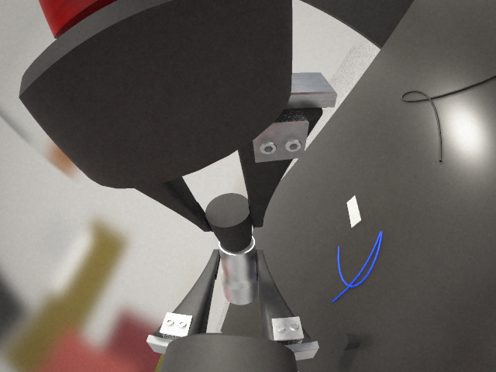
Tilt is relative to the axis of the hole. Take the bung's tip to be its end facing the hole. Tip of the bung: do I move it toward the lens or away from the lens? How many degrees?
Toward the lens, 16°
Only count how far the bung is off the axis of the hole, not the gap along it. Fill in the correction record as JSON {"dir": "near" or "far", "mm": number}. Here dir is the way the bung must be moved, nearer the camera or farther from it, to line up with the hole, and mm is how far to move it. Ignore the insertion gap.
{"dir": "far", "mm": 10.7}
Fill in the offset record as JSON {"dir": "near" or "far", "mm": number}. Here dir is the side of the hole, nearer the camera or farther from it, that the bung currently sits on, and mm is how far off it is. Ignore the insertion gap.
{"dir": "near", "mm": 10.7}
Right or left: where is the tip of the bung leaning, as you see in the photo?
right
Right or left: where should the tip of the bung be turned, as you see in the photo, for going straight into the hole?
left
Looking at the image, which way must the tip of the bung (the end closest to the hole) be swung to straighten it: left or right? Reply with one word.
left
